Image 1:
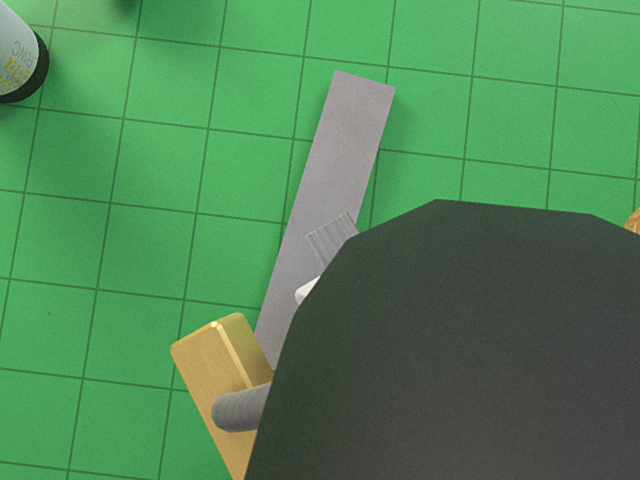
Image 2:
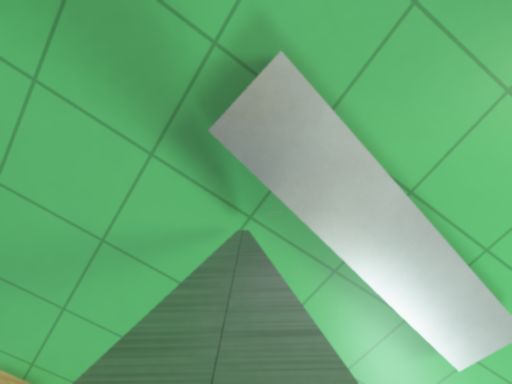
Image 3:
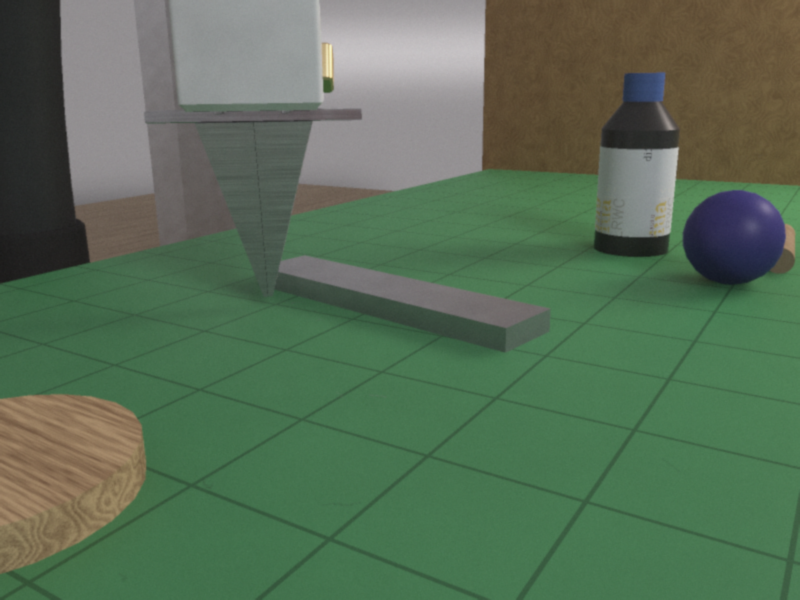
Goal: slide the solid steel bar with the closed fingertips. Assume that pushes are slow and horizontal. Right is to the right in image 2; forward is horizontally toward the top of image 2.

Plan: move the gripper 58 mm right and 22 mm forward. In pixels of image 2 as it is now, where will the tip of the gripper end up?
(369, 190)

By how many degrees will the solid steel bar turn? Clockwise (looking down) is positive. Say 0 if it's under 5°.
19
